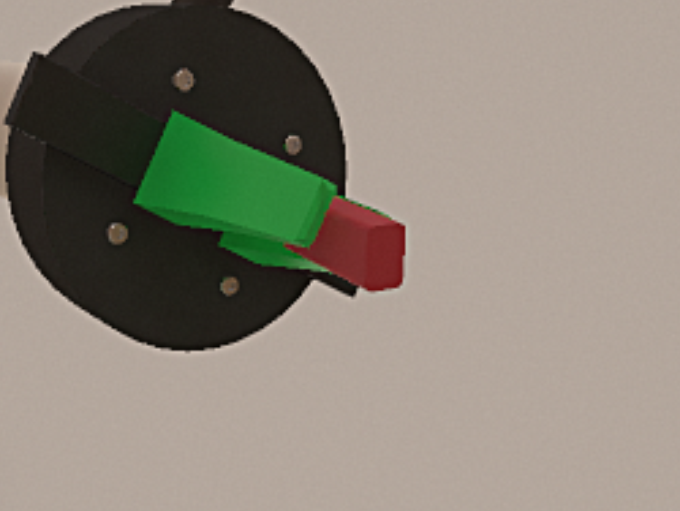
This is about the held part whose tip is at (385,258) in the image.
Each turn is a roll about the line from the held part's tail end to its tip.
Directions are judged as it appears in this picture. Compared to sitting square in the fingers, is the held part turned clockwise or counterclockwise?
counterclockwise

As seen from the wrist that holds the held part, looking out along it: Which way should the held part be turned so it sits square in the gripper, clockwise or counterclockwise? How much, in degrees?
counterclockwise, 31°

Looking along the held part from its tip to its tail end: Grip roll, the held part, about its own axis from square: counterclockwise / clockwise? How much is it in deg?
counterclockwise, 31°
